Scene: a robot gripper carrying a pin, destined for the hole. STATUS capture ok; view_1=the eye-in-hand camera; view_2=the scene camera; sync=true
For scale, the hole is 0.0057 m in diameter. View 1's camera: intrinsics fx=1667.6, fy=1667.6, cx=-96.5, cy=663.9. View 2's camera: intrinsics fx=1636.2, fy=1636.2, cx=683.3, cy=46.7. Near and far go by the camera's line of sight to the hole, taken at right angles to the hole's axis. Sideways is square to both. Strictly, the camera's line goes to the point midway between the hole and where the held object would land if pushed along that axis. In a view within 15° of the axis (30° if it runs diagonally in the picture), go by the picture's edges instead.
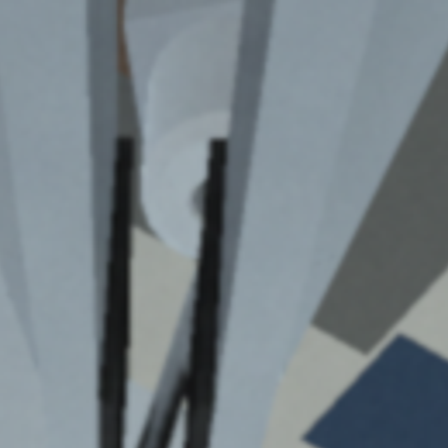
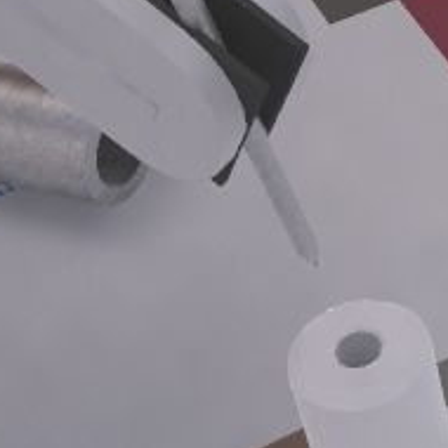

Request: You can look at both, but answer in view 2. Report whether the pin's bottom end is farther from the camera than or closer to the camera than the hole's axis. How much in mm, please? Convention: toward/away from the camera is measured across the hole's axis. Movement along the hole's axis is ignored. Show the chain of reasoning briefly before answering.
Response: View 2: tip at (316, 266), hole at (357, 346)
View 1: tip at (216, 248), hole at (220, 200)
Let g be the gap along the axis, d the offset away from view 2's camera, and s the offset to the right in view 2
s ≈ -2.2 mm
In view 2 it looks 10.4 mm out along the axis: 0.66 g + 0.75 d + 0.01 s = 10.4
In view 1 it looks 4.5 mm out along the axis: 0.5 g - 0.61 d + 0.62 s = 4.5
Solving: g = 13.8 mm, d = 1.7 mm
Answer: farther, 1.7 mm
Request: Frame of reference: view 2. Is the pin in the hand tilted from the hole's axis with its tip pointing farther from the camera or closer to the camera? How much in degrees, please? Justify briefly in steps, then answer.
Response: Tip at (316, 266)
30 mm back along its center line: (239, 107)
If it were straight, that would be at (265, 77)
The difference has a component of 19.9 px closer to the camera
At about 6.0 px/mm, that's 19.9 / 6.0 = 3.3 mm
Its tail end leans asin(3.3 / 30) = 6° that way, so its tip points farther from the camera
Answer: farther, 6 deg
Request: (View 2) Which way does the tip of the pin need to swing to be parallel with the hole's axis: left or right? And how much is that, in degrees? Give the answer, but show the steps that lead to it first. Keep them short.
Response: Tip at (316, 266)
30 mm back along its center line: (239, 107)
If it were straight, that would be at (265, 77)
The difference has a component of 32.4 px left
At about 9.76 px/mm, that's 32.4 / 9.76 = 3.3 mm
Its tail end leans asin(3.3 / 30) = 6° that way, so its tip points right
Answer: left, 6 deg
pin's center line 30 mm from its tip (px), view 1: (158, 431)
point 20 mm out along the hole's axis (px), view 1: (218, 306)
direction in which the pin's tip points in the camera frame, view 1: [0.29, -0.70, 0.65]
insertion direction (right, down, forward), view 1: [0.14, -0.71, 0.69]
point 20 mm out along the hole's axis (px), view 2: (328, 235)
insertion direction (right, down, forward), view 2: [0.04, 0.76, 0.65]
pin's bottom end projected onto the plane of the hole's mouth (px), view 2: (337, 341)
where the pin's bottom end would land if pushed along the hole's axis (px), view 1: (217, 177)
